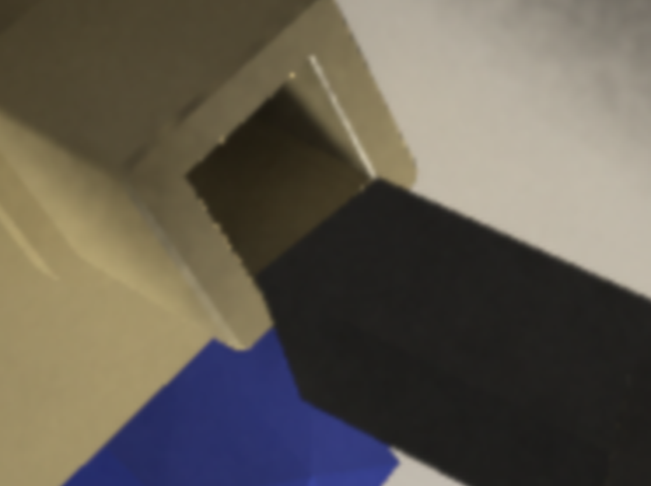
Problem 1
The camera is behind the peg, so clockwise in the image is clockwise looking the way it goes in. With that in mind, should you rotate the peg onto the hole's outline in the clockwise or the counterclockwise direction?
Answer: Rotate it in the counterclockwise direction.
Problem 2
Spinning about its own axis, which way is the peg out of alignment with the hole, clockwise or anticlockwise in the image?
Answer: It's out clockwise.
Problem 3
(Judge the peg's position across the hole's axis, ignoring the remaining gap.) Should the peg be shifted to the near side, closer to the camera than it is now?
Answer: No
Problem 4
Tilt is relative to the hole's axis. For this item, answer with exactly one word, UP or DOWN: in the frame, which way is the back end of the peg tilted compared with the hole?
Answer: UP
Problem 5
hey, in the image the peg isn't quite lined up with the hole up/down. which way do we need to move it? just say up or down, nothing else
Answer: up
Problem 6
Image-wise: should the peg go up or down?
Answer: Up
